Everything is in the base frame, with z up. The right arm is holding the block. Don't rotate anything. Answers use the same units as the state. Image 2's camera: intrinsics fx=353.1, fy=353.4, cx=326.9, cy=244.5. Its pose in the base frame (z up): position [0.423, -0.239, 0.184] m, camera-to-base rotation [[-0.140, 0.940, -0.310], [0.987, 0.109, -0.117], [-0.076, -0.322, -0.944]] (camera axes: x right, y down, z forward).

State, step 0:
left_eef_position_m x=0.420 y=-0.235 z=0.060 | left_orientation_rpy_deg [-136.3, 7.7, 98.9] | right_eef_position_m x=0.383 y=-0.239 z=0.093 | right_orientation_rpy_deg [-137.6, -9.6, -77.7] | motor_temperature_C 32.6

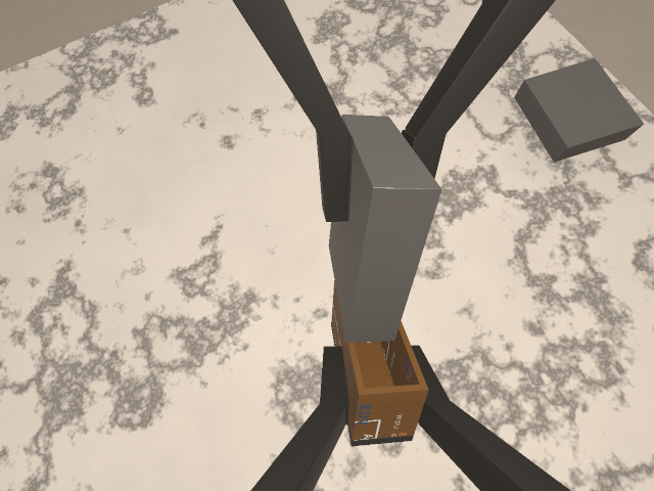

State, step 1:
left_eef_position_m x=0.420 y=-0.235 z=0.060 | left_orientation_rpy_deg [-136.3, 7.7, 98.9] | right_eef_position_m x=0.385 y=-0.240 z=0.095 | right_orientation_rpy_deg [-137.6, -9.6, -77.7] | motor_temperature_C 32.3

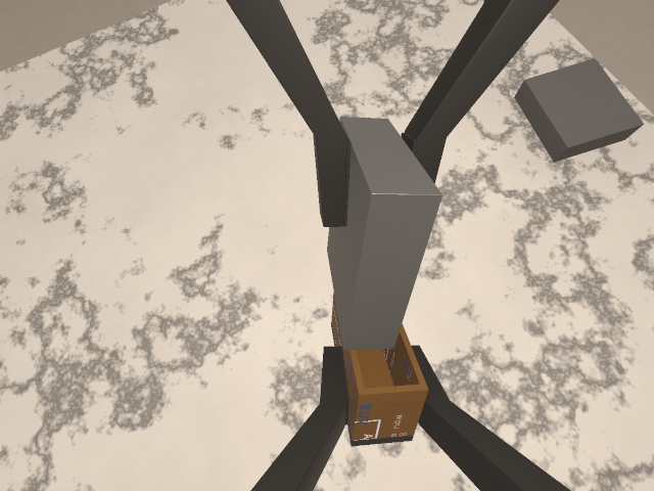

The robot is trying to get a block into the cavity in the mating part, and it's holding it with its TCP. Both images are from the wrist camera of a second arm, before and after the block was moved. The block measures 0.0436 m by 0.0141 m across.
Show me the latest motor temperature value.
32.3 C

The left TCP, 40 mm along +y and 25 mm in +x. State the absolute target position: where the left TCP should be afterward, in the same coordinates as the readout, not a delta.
x=0.445 y=-0.195 z=0.060
